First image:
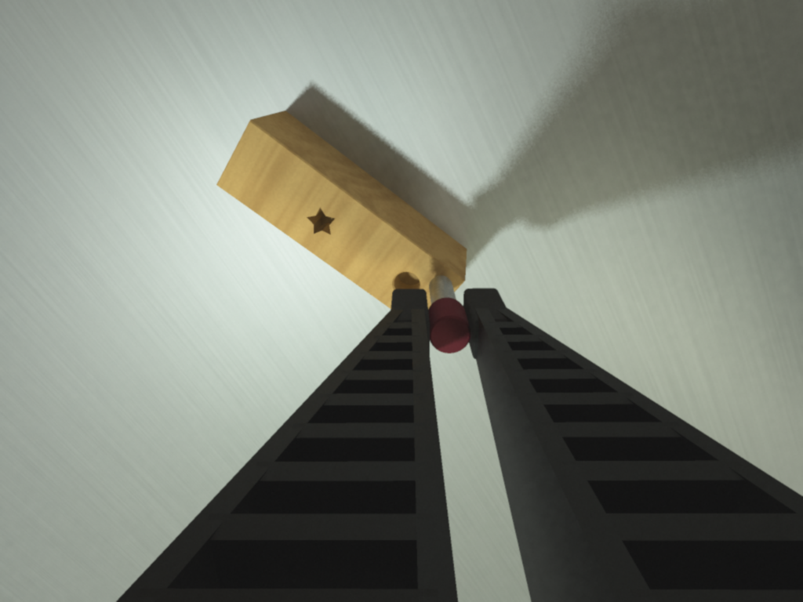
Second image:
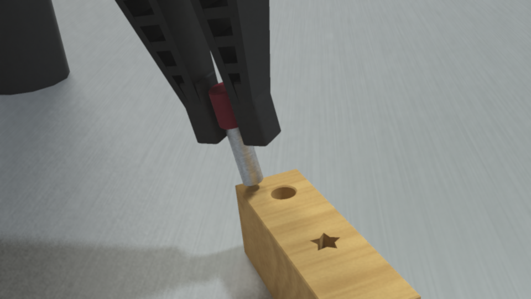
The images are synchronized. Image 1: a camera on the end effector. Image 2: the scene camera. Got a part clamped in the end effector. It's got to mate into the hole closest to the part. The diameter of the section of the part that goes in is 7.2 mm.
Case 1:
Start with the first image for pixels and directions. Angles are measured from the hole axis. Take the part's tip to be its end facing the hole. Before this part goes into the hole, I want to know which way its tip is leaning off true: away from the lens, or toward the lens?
Away from the lens

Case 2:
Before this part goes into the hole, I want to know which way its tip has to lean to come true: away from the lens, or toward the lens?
Toward the lens

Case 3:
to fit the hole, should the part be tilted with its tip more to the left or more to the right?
right

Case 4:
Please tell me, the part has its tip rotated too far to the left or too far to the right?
Too far to the left.

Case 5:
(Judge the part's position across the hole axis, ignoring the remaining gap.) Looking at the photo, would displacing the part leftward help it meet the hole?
Yes

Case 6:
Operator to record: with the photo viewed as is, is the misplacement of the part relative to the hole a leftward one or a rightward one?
Rightward

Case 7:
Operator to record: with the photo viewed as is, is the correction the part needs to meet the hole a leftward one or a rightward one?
Leftward

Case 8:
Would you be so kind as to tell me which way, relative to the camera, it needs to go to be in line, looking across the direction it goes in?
Away from the camera
